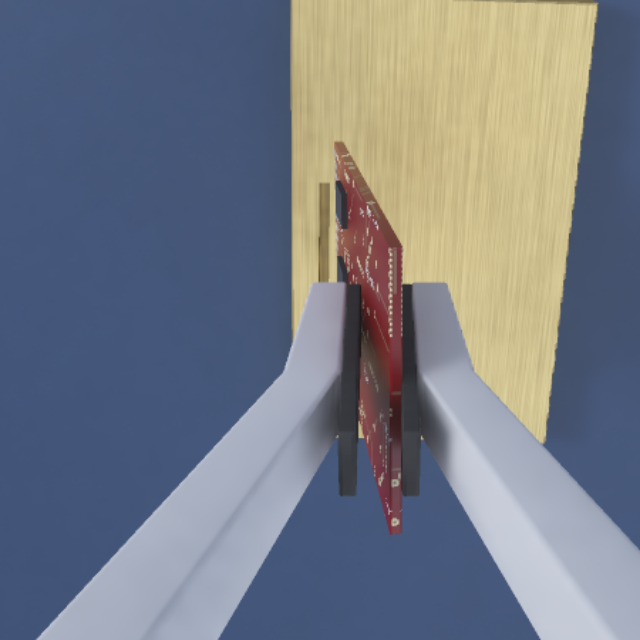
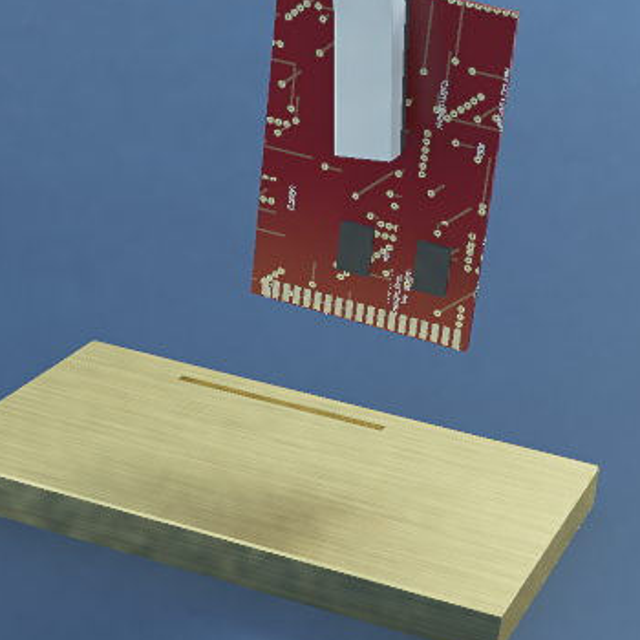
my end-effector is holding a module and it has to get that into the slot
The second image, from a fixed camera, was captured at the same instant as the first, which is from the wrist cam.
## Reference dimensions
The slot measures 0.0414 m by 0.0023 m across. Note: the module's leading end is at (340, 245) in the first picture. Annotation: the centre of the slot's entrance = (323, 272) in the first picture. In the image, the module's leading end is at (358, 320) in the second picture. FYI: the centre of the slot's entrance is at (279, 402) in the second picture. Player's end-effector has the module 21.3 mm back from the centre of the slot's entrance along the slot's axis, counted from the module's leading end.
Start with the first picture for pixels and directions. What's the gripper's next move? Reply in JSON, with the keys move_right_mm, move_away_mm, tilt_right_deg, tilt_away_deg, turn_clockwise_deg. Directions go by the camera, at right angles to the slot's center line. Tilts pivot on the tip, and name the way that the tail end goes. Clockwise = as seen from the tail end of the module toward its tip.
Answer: {"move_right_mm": -2.7, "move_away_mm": 15.3, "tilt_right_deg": -8, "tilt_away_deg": 4, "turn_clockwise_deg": 2}
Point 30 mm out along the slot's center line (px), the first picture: (315, 335)
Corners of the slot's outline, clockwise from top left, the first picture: (319, 182), (330, 182), (327, 355), (317, 355)
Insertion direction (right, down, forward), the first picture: [0.00, -0.38, 0.93]
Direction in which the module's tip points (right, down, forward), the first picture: [-0.15, -0.32, 0.93]
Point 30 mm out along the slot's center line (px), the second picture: (293, 250)
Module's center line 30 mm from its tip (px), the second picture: (376, 168)
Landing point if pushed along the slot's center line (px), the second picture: (346, 429)
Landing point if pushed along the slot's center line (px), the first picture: (344, 208)
